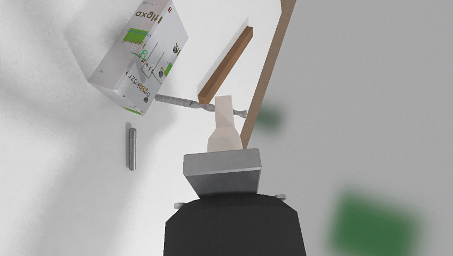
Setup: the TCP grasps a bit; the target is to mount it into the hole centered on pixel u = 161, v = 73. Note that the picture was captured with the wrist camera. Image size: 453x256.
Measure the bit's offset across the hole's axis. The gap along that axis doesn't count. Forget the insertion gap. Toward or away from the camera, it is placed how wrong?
Too much toward the camera
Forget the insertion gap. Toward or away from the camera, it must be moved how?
Away from the camera
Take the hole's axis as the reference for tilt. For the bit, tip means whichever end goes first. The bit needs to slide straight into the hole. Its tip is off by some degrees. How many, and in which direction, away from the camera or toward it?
8 degrees, away from the camera.
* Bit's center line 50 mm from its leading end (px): [222, 109]
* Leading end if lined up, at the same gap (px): [169, 76]
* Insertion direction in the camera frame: [-0.90, -0.30, 0.31]
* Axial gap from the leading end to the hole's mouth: 7.4 mm
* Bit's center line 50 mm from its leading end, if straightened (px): [225, 119]
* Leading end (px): [156, 97]
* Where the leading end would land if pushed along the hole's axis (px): [147, 94]
